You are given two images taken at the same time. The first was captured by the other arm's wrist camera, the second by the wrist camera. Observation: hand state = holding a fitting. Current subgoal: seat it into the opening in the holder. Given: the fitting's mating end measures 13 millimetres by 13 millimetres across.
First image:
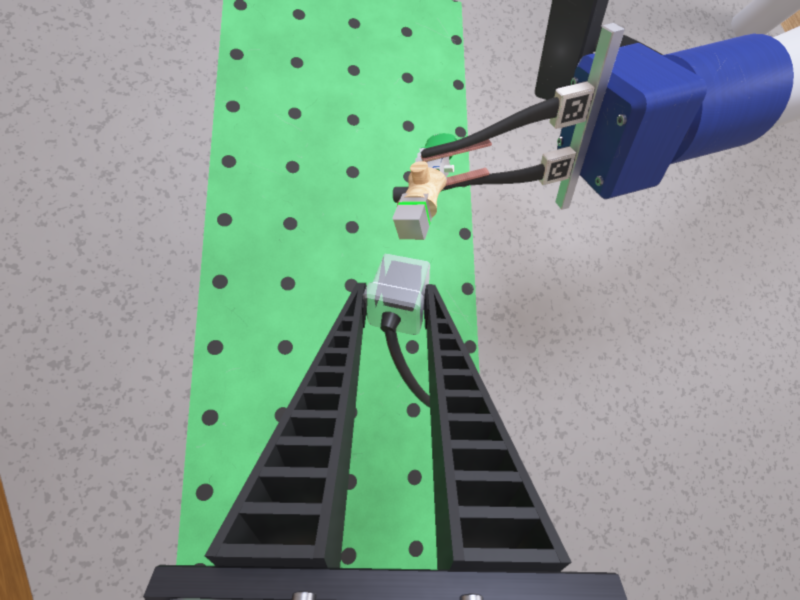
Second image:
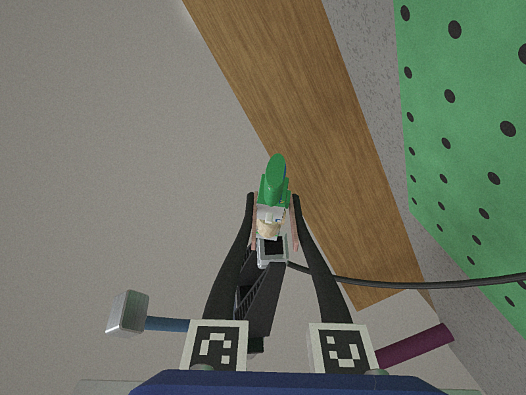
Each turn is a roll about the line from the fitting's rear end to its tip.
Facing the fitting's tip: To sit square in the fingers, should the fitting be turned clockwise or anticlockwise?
clockwise
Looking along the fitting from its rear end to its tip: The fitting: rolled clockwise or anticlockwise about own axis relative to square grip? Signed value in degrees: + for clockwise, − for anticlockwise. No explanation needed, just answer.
7
